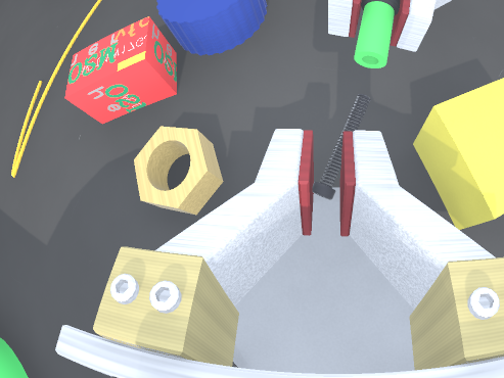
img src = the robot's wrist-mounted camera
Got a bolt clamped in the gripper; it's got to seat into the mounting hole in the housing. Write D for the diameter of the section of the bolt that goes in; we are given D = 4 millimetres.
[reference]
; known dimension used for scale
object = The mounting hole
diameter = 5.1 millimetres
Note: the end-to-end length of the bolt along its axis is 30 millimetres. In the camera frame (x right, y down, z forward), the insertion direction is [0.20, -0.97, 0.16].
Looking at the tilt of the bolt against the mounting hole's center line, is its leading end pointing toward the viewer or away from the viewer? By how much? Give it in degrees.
0°

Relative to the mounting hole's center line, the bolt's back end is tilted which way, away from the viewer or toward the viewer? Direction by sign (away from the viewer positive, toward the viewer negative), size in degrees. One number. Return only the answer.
0

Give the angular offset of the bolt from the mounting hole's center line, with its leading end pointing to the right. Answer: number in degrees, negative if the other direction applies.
12

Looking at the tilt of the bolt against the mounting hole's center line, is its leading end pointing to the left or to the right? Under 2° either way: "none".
right

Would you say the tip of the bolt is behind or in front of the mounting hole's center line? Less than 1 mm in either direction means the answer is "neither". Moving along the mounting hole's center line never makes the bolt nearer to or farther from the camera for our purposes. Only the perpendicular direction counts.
in front

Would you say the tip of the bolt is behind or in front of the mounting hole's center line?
in front
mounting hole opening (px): [370, 60]
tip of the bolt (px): [364, 97]
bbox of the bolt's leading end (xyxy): [357, 93, 370, 100]
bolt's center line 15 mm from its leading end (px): [343, 145]
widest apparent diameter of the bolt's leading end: 14 px
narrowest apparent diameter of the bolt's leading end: 5 px
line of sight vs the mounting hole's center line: 60°
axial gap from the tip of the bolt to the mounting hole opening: 14 mm
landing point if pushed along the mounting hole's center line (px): [372, 55]
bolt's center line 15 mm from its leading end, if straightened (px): [354, 148]
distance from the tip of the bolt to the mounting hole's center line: 3 mm
